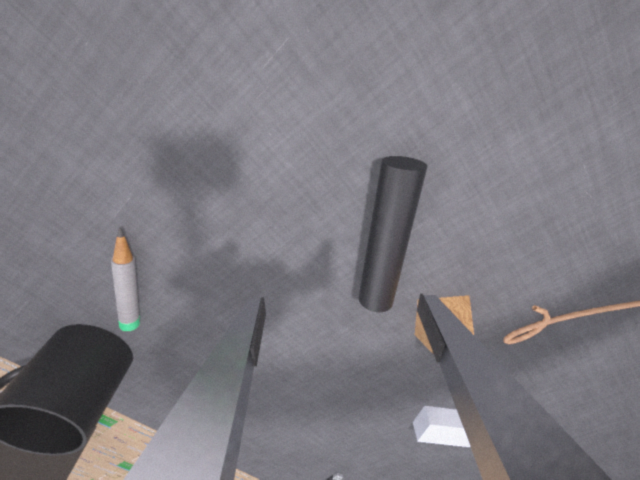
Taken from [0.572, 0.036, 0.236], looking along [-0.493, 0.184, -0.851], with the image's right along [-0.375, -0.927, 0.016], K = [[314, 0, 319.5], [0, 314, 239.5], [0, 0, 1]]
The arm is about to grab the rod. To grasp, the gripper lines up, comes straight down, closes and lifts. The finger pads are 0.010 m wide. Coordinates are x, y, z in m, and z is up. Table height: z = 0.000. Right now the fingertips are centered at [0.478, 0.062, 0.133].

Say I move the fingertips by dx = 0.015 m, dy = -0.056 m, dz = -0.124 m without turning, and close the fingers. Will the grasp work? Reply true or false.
false

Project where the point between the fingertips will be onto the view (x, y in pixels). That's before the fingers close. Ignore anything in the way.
[394, 145]

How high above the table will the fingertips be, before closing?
0.009 m

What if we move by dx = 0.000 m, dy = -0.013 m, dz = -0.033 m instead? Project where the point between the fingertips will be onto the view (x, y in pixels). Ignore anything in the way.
[361, 251]

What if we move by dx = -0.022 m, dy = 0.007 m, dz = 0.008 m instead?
[345, 354]

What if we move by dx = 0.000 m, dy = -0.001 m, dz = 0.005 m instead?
[343, 311]

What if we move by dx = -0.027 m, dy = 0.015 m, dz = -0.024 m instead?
[329, 314]

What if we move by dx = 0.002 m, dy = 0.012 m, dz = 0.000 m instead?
[314, 308]

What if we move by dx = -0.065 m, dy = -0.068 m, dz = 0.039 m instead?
[567, 434]

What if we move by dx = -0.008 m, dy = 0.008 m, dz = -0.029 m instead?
[329, 280]
